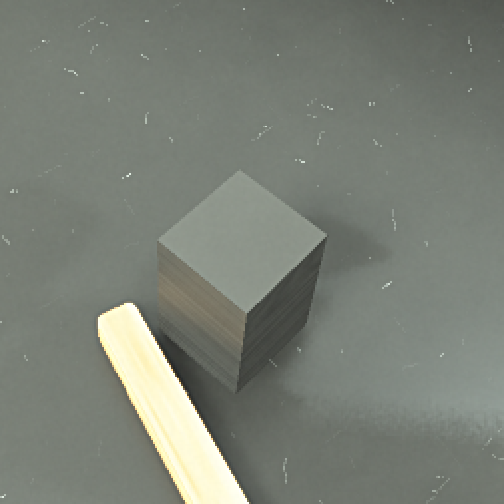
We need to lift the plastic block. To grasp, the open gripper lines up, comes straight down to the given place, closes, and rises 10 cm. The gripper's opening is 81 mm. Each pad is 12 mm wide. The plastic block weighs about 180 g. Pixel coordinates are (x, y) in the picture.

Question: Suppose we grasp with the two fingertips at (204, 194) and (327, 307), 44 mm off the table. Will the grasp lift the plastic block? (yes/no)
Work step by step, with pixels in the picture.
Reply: Way in: clear.
The fingers overlap it by 34 mm from their tips.
Width at the pads: 50 mm
Once gripped, the pads press on it head-on.
Weight: about 180 g
Center of mass: (237, 284), 22 mm horizontally from the middle of where it's gripped
The pads can hold that.
Answer: yes
